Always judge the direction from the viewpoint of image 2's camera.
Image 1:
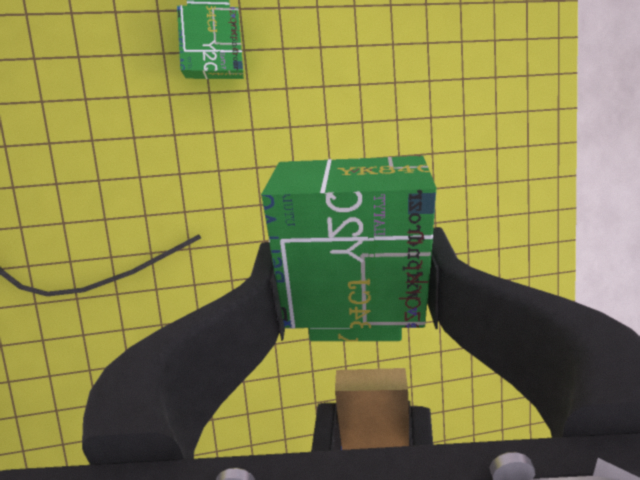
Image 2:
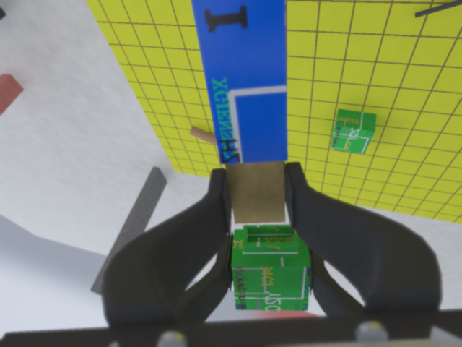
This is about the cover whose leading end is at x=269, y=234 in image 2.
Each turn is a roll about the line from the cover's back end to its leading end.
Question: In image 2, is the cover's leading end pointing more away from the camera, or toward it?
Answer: toward
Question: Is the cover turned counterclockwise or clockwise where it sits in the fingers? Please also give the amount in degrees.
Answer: counterclockwise, 3.7°
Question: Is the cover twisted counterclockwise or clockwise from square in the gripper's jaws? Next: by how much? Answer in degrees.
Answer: counterclockwise, 3.7°
